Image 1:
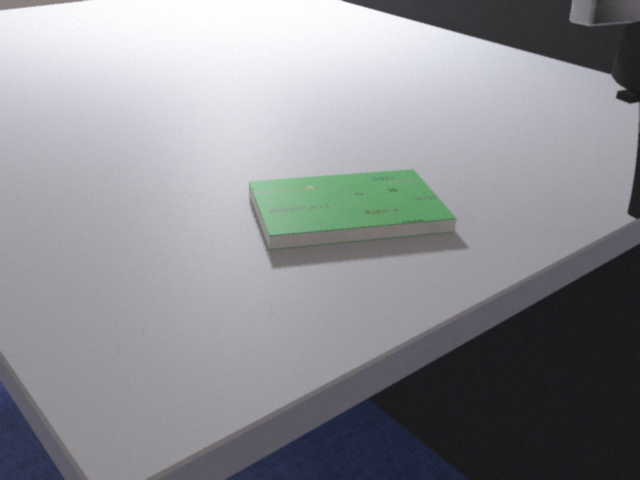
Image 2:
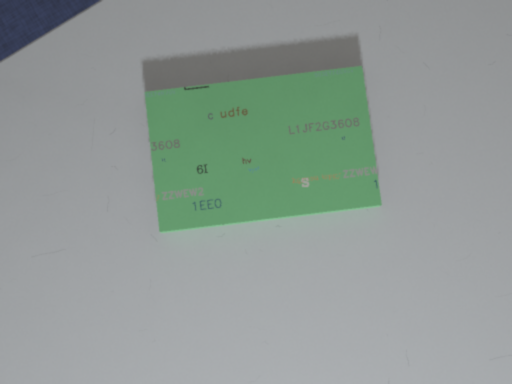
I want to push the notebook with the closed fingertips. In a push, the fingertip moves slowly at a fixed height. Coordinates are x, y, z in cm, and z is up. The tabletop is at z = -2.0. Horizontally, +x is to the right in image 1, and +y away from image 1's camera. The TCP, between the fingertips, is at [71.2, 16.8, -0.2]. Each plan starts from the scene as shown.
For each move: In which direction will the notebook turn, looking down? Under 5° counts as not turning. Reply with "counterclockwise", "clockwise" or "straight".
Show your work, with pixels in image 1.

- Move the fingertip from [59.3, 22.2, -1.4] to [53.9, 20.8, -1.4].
Center of mass: [348, 205]
Path: [472, 195] to [412, 200]
The line of the push goes through the center of mass.
That leaves almost no lever to turn it.
Answer: straight

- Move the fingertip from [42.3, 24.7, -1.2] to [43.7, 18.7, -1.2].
Center of mass: [348, 205]
Path: [278, 176] to [292, 206]
Looking along the push, its line passes 4.6 cm right of the center of mass.
Pushing on the right turns it counterclockwise.
Answer: counterclockwise

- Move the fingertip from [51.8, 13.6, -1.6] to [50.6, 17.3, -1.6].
Center of mass: [348, 205]
Path: [395, 244] to [376, 221]
Looking along the push, its line passes 1.4 cm right of the center of mass.
Pushing on the right turns it counterclockwise.
Answer: counterclockwise
